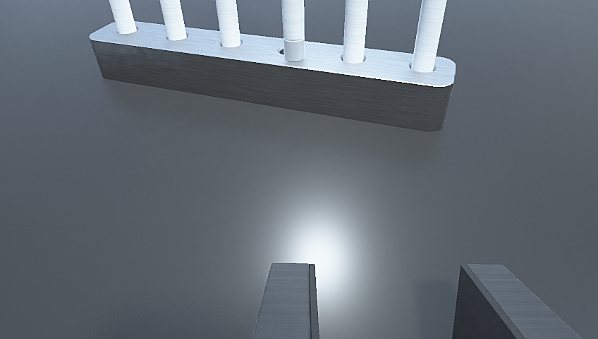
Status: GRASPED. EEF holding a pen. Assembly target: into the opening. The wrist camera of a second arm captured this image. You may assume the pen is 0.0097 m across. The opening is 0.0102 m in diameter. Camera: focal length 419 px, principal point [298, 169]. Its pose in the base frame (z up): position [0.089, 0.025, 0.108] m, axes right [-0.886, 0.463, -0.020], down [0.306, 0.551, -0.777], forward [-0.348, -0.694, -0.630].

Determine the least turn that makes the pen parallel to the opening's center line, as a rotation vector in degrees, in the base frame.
[0, 0, 0]
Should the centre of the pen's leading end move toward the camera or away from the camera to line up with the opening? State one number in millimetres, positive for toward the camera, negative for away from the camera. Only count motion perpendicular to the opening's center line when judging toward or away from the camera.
-10.7
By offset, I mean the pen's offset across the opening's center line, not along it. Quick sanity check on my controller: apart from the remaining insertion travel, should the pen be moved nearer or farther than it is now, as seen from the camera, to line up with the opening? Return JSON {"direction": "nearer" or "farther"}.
{"direction": "farther"}
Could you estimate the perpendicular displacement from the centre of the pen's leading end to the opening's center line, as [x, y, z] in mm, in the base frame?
[-2.7, -10.6, 0.0]
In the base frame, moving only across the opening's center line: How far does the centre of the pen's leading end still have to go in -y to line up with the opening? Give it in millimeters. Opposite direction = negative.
+10.6
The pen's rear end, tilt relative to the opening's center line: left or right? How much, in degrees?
0 degrees
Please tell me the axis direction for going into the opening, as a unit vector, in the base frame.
[0.00, 0.00, -1.00]
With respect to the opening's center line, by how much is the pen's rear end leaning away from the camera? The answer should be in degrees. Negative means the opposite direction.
0
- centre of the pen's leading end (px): [294, 58]
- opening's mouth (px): [289, 49]
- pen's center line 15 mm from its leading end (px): [293, 27]
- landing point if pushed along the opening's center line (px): [294, 58]
